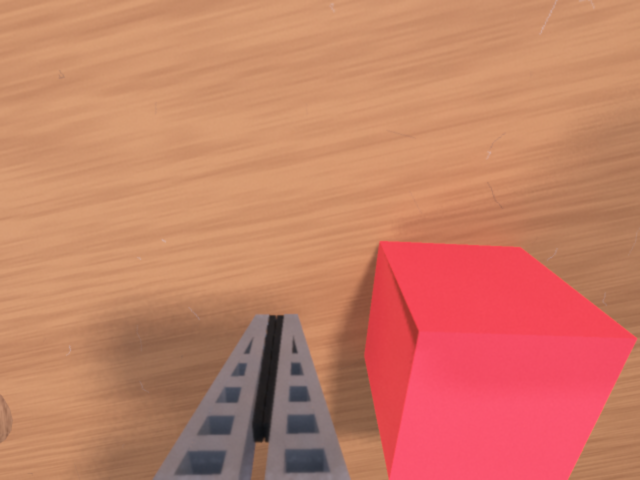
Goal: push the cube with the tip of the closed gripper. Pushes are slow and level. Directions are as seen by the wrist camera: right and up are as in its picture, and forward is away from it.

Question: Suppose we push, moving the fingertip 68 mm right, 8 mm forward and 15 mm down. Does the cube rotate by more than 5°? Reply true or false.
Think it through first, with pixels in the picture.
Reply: The push goes from [277, 322] to [493, 362].
In the picture, it goes mostly right.
The center of mass is at [462, 349]. Projected to the push's height, it's at [488, 393].
The push's line passes above the center of mass.
Pushing right, above the center of mass, turns it clockwise.
Answer: true

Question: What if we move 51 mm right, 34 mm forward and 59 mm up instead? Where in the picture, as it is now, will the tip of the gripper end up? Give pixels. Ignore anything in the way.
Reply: [416, 151]

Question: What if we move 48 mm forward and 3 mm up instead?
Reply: [290, 290]

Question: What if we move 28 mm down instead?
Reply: [277, 415]

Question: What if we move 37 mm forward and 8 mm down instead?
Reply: [288, 321]
